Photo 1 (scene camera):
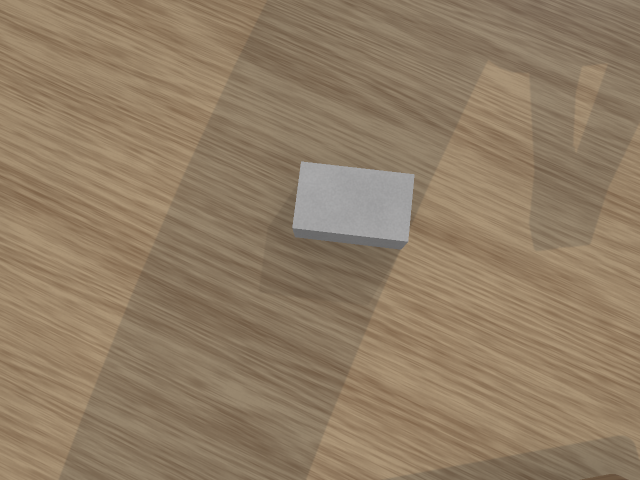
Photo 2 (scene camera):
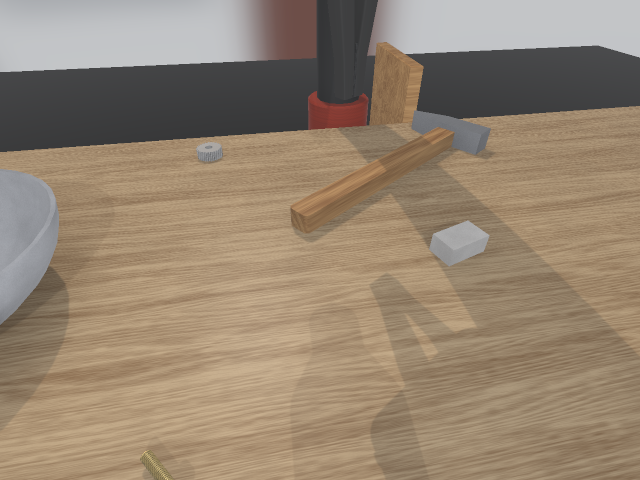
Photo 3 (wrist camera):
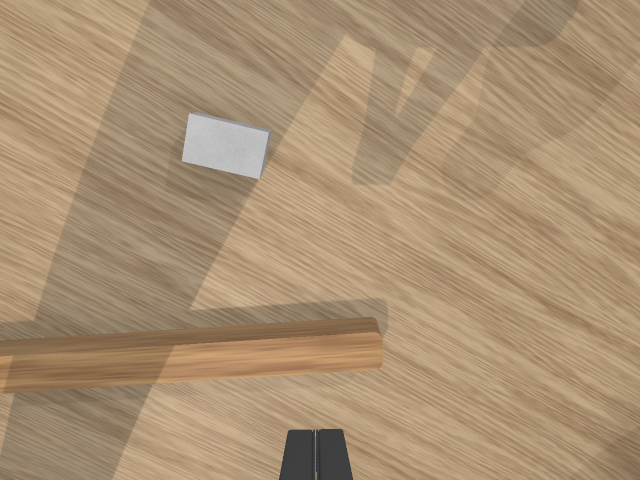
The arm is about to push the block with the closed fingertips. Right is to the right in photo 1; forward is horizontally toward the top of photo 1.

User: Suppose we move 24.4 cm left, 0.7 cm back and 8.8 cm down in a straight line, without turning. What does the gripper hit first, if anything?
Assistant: Nothing
